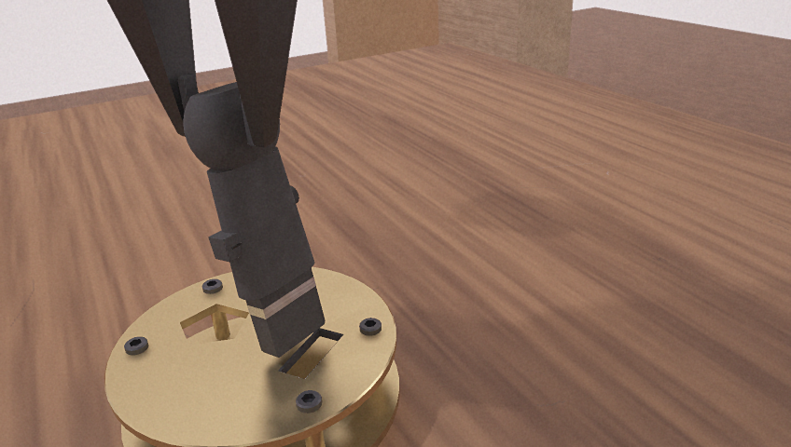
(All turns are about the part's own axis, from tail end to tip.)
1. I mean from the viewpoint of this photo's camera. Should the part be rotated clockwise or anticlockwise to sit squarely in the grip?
Anticlockwise
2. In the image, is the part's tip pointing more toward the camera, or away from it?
Away
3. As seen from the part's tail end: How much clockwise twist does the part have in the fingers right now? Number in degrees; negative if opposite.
12
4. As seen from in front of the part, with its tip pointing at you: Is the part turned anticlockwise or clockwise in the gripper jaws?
Anticlockwise
